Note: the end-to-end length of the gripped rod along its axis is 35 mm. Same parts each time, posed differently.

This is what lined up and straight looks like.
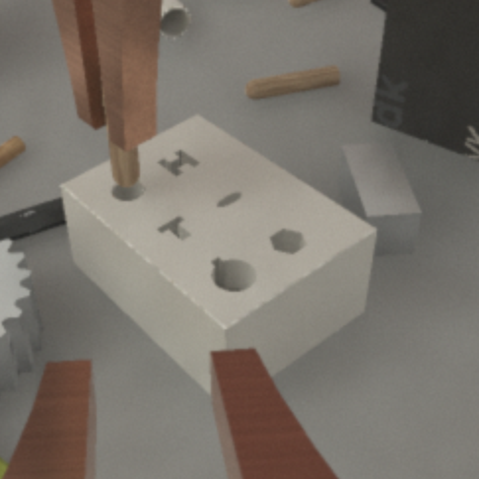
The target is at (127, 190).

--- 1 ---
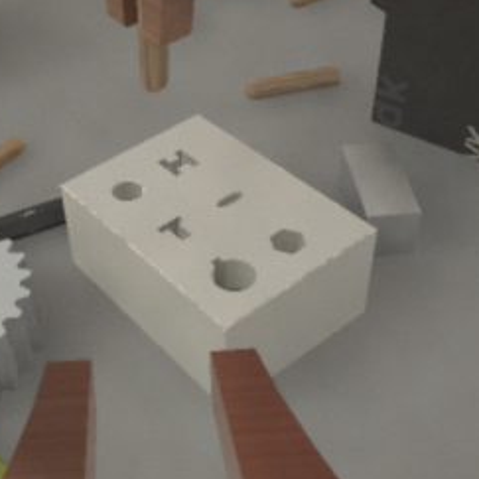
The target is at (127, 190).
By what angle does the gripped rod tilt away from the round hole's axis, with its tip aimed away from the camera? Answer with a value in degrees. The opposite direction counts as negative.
+2
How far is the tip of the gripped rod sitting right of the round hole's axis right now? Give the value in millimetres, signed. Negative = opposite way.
+9.3
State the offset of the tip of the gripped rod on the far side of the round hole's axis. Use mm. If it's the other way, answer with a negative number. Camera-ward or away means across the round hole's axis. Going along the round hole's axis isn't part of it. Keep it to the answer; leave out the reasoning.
+9.0
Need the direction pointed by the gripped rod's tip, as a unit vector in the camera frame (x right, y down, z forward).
[0.05, 0.74, 0.67]

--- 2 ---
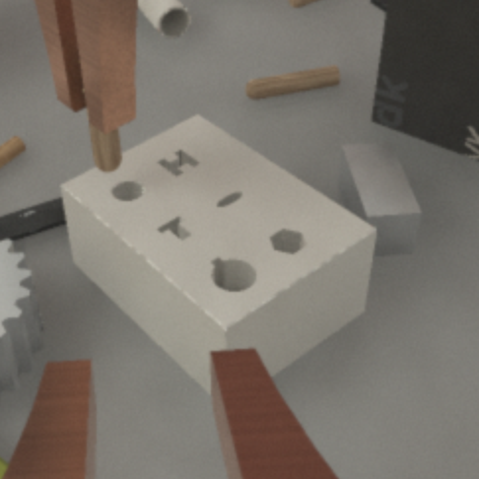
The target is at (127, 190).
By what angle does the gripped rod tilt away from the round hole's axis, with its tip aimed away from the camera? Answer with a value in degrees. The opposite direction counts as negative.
-2
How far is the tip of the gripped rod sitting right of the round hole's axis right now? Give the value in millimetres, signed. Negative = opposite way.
-4.4
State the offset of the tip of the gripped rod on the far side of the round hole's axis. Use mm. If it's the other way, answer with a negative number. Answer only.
+1.7
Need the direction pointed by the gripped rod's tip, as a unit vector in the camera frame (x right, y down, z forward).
[0.10, 0.78, 0.62]

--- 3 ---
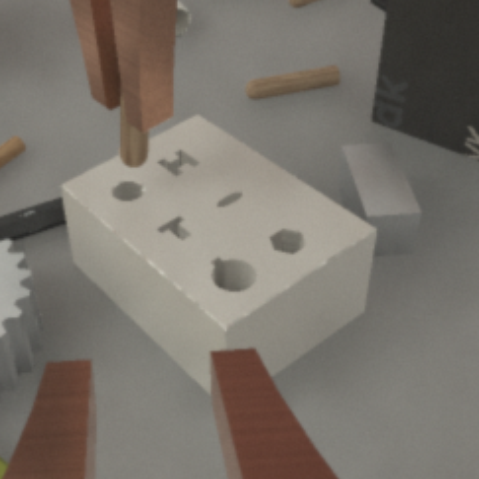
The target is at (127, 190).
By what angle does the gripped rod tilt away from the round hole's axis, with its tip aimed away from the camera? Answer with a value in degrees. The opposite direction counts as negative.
+2
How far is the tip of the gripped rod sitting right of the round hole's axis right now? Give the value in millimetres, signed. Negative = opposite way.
+2.2
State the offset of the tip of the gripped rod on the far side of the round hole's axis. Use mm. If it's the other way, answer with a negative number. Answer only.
+1.6
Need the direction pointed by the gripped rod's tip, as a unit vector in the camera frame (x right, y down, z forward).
[0.00, 0.74, 0.68]

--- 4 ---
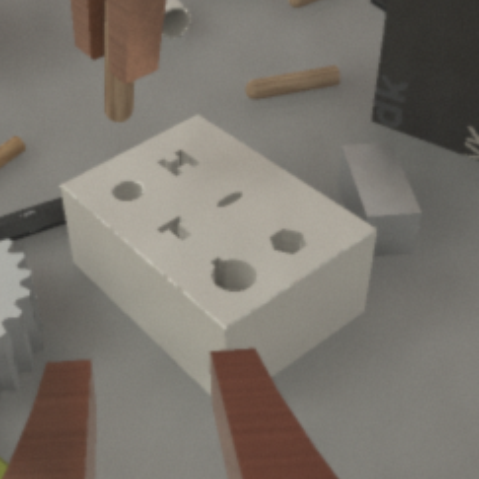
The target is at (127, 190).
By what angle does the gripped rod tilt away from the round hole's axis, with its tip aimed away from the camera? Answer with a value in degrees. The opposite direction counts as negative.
+4
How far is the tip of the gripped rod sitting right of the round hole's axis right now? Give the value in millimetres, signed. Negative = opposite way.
-0.5
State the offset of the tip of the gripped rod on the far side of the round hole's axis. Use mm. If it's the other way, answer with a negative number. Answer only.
+4.5
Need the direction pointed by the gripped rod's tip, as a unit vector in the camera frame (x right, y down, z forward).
[-0.01, 0.71, 0.70]

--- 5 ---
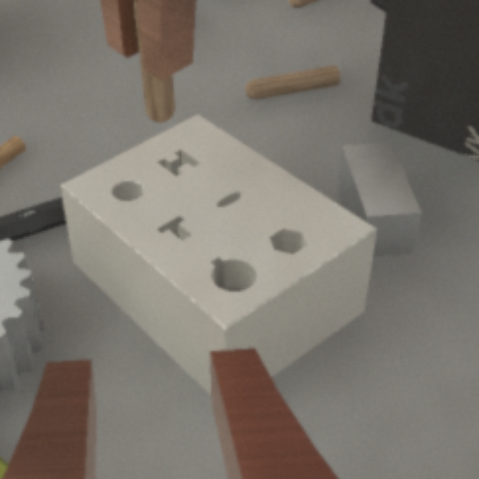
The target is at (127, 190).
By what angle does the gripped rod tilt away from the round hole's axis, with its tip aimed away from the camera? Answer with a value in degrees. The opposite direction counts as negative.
-1
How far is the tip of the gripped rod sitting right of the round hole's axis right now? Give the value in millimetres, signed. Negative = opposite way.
+10.4
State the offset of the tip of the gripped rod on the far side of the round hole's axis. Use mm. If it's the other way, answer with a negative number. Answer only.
+1.6
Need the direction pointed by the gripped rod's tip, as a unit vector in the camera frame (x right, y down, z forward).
[0.12, 0.76, 0.64]

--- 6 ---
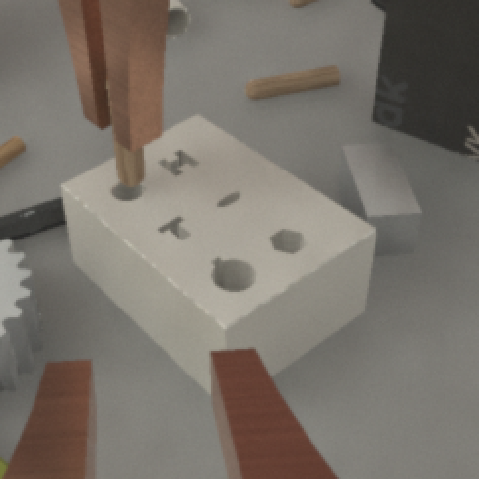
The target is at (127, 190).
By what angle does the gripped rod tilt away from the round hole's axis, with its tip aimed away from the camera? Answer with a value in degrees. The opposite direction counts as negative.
0
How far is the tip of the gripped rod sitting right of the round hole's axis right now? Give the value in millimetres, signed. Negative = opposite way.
+1.4
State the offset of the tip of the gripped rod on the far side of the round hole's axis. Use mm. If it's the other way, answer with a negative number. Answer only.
+1.1
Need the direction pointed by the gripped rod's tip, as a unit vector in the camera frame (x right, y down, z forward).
[0.10, 0.75, 0.66]

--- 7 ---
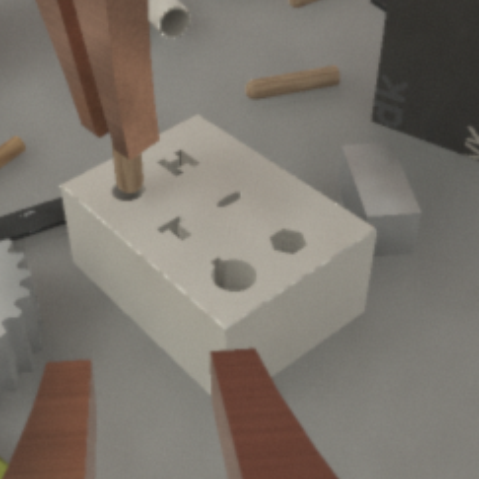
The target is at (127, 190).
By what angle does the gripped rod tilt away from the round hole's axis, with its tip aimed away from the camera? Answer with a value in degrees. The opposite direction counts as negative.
0
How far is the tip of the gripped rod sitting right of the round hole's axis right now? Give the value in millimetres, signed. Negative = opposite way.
+0.8
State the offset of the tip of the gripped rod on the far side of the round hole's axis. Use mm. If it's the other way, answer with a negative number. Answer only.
-1.1
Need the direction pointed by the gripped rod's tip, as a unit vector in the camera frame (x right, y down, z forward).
[0.10, 0.75, 0.65]
